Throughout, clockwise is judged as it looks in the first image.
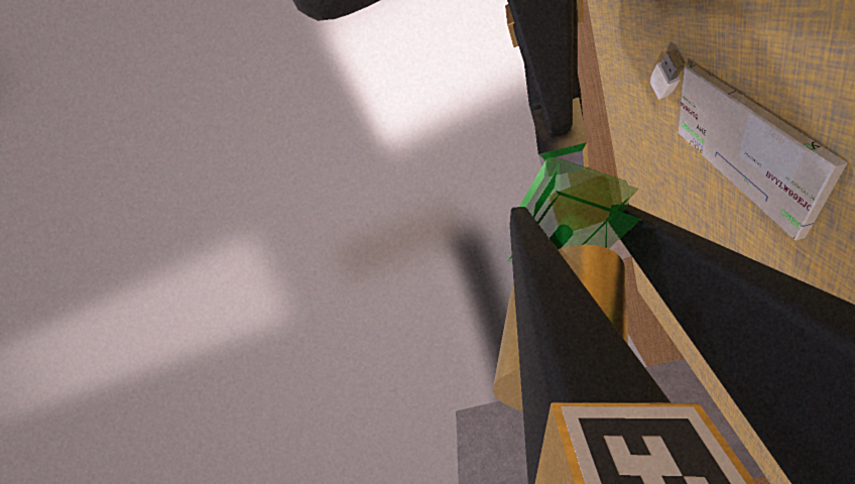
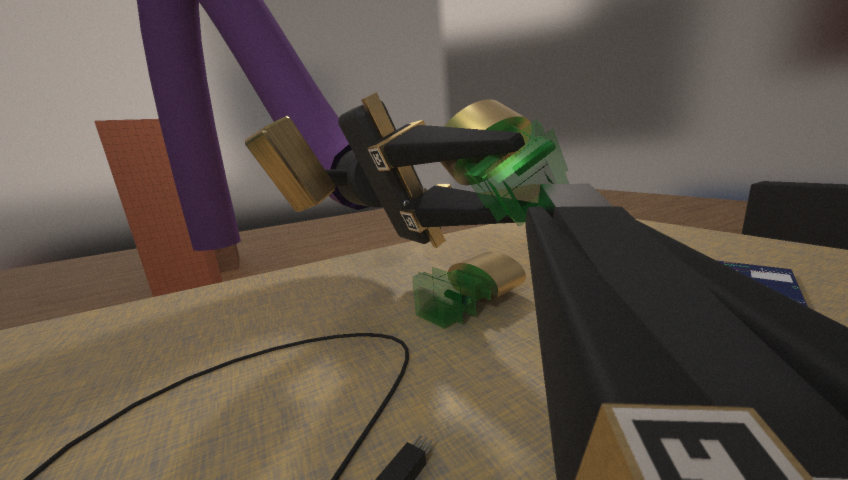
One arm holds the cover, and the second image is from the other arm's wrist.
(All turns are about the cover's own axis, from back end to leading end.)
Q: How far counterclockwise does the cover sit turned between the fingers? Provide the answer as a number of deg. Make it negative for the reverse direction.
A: -13
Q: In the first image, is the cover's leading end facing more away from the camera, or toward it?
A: Away
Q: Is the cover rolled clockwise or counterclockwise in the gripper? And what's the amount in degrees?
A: Clockwise, 13 deg
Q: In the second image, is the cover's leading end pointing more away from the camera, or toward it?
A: Toward
